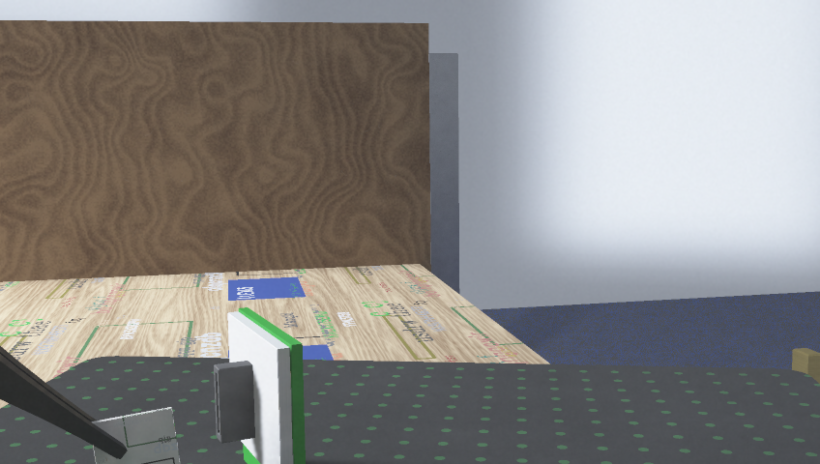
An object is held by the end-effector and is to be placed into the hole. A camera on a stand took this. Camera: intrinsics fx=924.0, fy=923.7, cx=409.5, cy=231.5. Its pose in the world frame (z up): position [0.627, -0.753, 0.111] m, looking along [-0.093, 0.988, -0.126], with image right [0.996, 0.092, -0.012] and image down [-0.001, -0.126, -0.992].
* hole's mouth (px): (217, 403)
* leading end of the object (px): (176, 435)
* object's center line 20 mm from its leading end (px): (125, 445)
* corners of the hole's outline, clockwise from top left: (215, 373), (216, 374), (219, 434), (217, 432)
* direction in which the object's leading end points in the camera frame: [0.96, -0.14, 0.26]
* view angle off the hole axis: 77.5 degrees
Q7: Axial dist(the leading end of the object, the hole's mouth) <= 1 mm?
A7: no
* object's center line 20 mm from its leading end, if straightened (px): (125, 443)
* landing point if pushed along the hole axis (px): (209, 430)
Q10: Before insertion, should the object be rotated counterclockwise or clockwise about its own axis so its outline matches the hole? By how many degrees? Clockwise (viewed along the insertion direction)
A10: counterclockwise, 0.6 degrees
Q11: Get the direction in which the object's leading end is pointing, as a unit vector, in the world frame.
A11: [0.93, 0.36, 0.10]
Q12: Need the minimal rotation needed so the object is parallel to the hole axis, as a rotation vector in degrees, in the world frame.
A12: [-3, 5, 9]
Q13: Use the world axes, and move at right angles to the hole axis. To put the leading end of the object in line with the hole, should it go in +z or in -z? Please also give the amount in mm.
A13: +z, 15.6 mm
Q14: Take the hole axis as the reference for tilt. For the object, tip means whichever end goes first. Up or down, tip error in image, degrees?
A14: Up 2.2°
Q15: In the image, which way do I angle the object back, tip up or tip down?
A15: Tip down
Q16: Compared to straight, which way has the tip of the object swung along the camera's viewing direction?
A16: Toward the camera
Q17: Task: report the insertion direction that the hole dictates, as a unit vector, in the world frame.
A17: [0.86, 0.51, 0.00]
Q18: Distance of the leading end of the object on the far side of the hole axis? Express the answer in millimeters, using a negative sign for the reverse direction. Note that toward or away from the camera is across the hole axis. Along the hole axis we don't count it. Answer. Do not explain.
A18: 19.5
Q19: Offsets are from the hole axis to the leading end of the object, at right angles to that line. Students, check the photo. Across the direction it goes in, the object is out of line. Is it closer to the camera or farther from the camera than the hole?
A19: Farther
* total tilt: 10.9 degrees
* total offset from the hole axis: 21.9 mm
